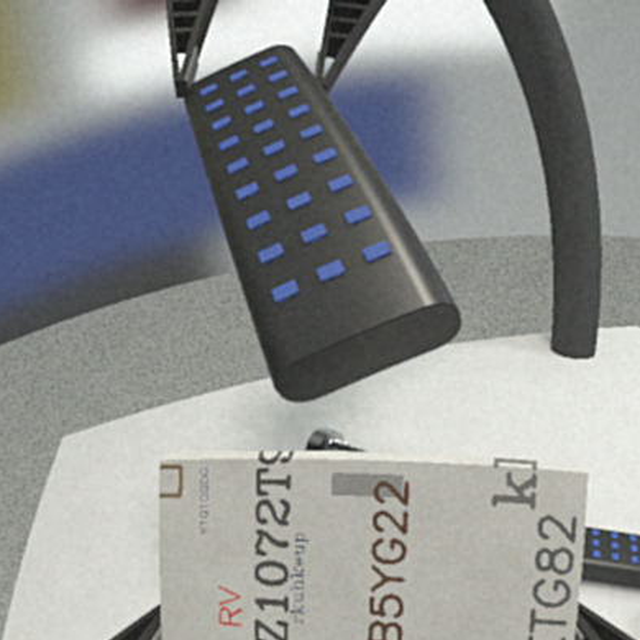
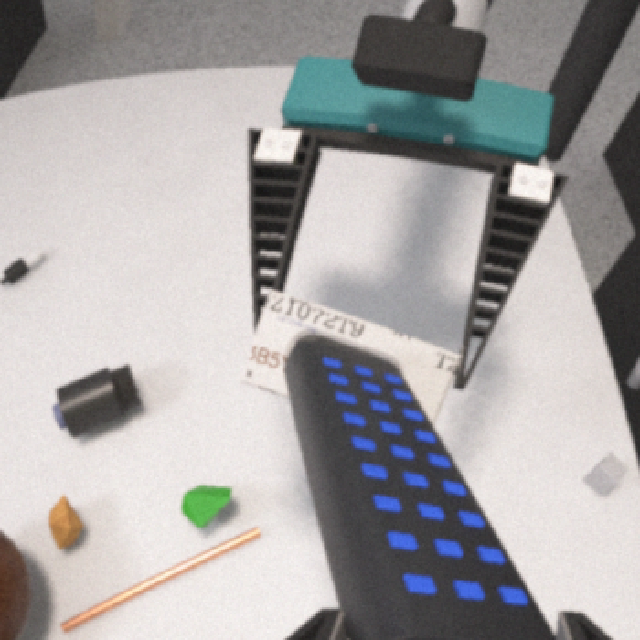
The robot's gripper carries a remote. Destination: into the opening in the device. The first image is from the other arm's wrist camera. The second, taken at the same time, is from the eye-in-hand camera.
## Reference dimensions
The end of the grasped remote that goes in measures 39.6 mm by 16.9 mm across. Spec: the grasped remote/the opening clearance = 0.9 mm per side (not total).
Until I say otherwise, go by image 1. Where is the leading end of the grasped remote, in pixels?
(369, 355)
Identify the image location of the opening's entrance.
(384, 458)
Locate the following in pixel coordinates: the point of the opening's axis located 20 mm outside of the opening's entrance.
(388, 359)
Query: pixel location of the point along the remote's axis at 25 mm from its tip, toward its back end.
(331, 269)
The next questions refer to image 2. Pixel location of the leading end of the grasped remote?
(343, 374)
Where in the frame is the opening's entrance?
(342, 370)
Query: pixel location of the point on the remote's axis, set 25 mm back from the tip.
(357, 408)
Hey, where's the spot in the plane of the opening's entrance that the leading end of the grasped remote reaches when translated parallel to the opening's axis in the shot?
(352, 372)
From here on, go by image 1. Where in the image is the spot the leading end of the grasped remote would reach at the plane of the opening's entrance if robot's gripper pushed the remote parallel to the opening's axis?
(364, 457)
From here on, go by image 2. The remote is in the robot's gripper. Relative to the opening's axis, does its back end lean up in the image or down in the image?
Down
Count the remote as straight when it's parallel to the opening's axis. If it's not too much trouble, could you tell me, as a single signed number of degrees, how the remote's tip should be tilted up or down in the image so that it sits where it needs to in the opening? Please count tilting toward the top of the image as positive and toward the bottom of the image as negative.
-23.0°
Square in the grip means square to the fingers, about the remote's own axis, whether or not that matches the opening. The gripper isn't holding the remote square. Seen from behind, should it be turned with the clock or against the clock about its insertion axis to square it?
It should be turned against the clock.
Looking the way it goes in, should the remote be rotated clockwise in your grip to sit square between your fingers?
No
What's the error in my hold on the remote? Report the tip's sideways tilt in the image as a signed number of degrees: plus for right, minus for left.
-17.0°
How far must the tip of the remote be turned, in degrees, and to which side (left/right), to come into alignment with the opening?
17.0 degrees, right
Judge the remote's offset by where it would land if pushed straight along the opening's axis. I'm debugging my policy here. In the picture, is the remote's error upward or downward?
Downward
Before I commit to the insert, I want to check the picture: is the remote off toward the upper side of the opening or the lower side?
It's off toward the lower side in the picture.
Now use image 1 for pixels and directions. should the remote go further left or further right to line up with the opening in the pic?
further right
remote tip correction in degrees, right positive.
-21.4
